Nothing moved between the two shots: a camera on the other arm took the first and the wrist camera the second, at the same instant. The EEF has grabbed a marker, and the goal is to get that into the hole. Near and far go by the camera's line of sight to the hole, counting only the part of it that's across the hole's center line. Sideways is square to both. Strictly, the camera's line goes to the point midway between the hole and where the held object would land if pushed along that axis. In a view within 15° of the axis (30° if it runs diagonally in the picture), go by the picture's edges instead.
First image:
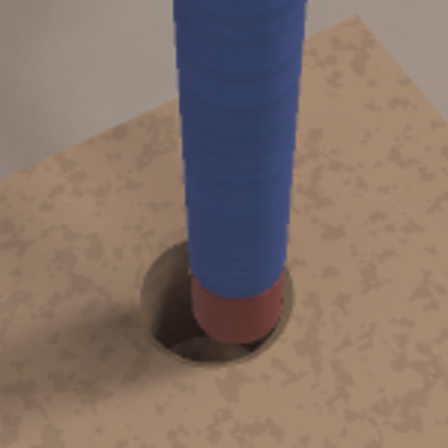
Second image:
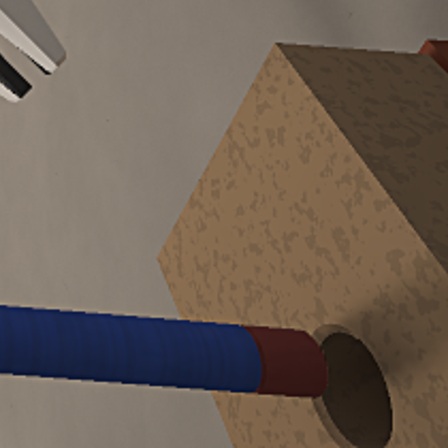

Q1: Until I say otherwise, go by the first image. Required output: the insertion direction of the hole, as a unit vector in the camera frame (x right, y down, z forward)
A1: [-0.03, 0.48, 0.88]
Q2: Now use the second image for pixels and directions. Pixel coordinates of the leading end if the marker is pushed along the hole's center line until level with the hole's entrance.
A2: (328, 365)
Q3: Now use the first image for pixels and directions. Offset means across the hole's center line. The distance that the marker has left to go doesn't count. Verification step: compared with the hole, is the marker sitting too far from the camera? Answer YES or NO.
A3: NO
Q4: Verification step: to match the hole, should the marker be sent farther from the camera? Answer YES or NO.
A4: YES
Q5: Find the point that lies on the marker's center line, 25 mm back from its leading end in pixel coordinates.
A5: (238, 205)
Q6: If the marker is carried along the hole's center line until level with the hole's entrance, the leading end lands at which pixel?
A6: (236, 319)
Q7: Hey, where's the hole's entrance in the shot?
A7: (211, 293)
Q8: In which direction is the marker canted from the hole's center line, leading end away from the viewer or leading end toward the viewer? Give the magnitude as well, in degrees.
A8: Away, 1°
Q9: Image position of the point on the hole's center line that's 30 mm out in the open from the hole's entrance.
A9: (216, 167)
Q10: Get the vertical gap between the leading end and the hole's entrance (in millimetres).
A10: 3.6 mm
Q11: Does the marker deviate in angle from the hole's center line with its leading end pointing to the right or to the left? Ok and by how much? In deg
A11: Right, 2°
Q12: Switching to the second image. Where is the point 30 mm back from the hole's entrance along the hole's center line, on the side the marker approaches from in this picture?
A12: (185, 378)
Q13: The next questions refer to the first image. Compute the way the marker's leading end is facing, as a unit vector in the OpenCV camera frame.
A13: [0.00, 0.47, 0.88]
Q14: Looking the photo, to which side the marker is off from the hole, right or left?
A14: Right
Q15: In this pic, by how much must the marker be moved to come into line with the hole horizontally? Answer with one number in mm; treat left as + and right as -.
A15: +3.4 mm
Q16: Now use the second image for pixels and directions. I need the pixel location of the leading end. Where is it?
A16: (310, 363)
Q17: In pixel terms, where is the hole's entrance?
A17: (345, 389)
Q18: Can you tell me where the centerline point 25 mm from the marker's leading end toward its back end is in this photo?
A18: (182, 353)
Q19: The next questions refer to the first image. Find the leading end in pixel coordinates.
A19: (237, 306)
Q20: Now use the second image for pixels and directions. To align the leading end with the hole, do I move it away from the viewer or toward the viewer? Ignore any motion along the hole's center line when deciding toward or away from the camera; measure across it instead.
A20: Toward
